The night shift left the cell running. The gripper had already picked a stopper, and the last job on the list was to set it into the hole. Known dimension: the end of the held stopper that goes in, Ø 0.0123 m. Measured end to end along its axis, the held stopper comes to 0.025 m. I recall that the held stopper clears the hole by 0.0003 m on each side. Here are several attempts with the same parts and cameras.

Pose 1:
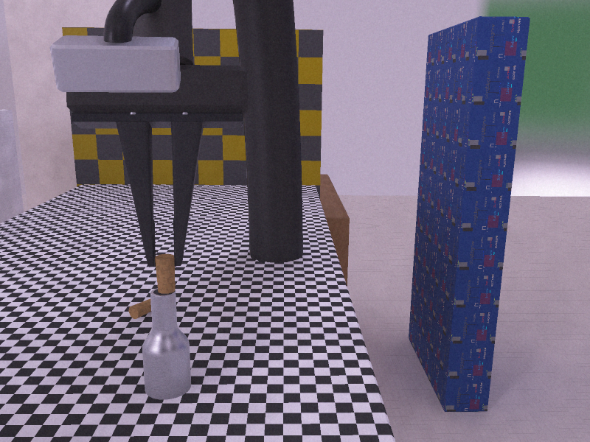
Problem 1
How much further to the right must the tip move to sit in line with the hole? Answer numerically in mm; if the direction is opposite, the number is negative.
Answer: -2.5
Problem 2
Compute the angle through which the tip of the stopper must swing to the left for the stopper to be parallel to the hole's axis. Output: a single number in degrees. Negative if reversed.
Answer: 0.0

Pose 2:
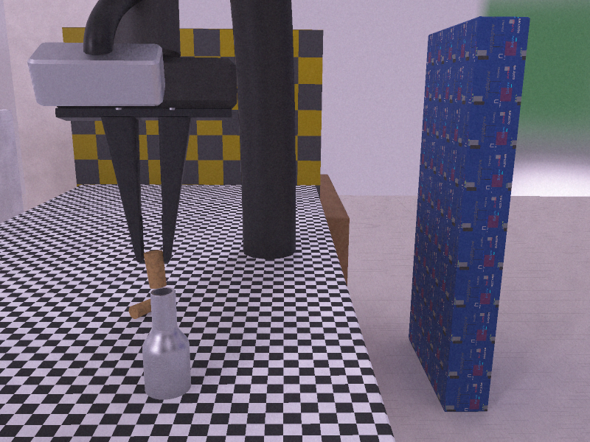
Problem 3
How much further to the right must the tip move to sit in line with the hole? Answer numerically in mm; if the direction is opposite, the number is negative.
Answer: 2.9
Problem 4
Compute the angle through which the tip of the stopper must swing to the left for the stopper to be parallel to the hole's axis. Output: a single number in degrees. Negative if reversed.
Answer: 4.9

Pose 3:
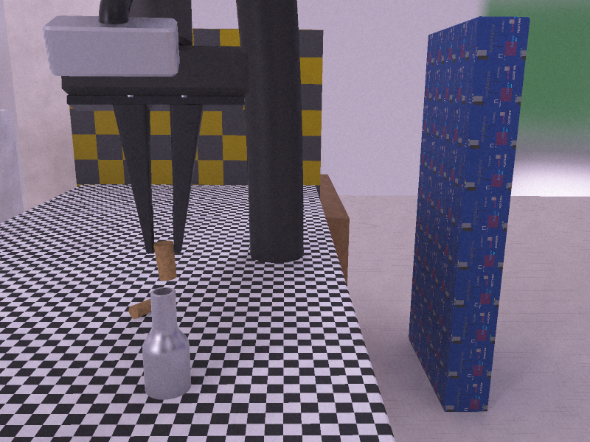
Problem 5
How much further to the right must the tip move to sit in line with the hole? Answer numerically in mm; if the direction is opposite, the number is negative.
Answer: -4.0
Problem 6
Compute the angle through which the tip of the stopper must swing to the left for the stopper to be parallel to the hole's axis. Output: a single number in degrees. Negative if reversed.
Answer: 4.4

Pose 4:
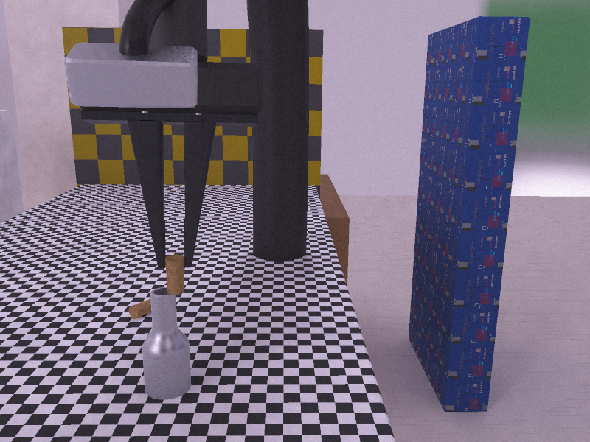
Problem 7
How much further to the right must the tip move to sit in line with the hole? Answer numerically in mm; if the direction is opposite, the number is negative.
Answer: -8.8
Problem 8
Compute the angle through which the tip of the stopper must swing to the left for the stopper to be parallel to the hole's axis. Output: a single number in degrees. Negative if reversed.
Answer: -1.0
